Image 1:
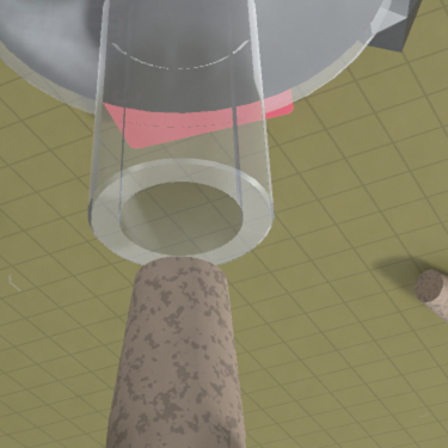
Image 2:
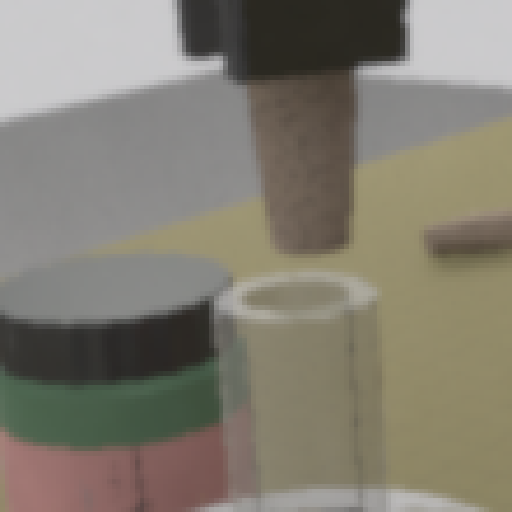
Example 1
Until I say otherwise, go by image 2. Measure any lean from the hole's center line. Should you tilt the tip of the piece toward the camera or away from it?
toward
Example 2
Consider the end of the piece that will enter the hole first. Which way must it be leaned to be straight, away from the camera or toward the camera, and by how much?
Toward the camera, 1.8°
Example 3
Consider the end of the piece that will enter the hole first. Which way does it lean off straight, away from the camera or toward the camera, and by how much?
Away from the camera, 1.8°
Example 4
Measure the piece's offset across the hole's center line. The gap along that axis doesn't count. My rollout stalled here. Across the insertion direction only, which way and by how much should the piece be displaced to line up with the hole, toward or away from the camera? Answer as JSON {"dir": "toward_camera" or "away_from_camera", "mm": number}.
{"dir": "toward_camera", "mm": 0.8}
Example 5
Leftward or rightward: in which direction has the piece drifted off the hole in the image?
Rightward
